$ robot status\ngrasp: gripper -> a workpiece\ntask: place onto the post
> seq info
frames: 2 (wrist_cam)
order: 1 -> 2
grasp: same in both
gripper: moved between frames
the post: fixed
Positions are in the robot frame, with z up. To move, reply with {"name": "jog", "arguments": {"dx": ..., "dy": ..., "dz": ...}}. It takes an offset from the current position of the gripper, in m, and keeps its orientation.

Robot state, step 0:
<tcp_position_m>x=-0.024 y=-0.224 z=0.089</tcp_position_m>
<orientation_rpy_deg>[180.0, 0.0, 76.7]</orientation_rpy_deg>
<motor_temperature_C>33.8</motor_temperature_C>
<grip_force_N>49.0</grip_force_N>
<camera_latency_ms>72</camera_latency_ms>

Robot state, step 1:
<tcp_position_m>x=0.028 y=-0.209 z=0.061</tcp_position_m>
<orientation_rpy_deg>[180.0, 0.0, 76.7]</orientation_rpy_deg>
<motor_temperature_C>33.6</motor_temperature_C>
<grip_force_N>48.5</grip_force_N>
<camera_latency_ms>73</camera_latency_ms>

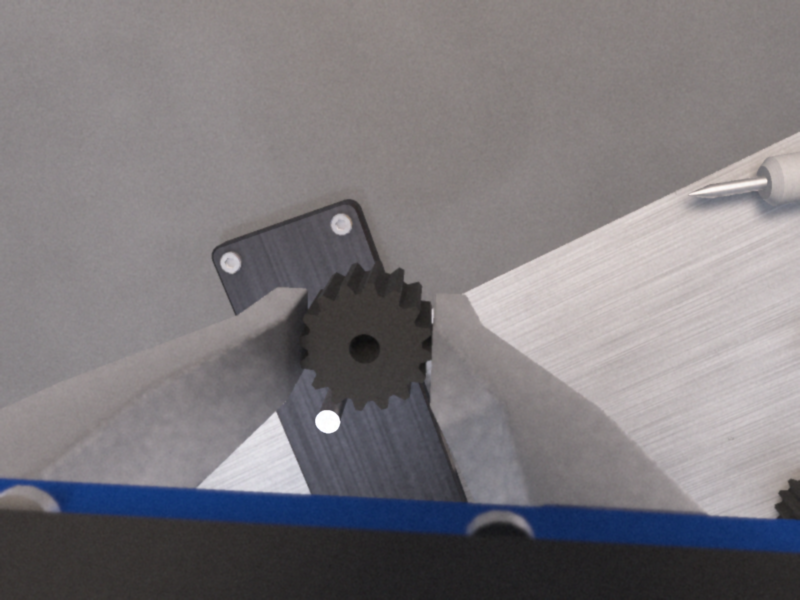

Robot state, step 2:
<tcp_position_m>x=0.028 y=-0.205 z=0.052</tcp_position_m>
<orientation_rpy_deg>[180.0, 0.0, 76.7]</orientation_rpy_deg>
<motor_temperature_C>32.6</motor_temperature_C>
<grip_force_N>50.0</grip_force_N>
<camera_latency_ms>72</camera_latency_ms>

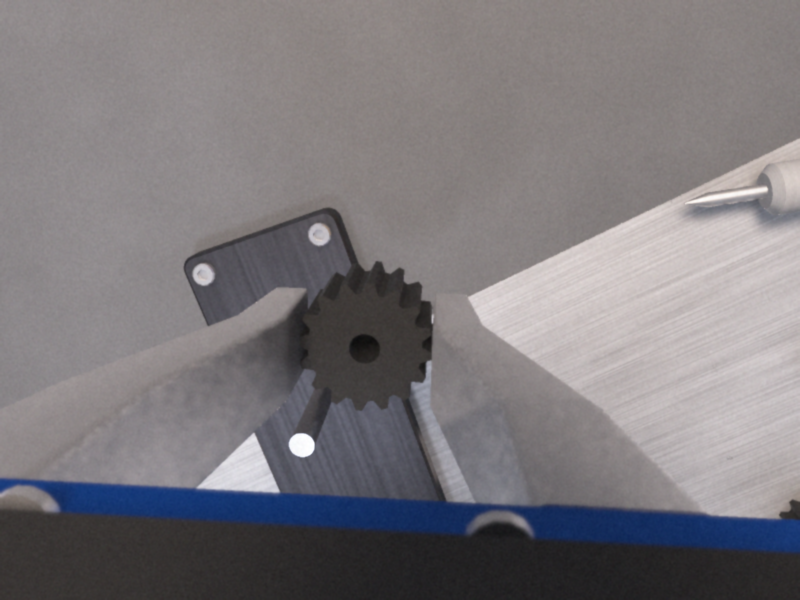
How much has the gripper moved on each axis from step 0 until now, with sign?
x=0.052 y=0.019 z=-0.037
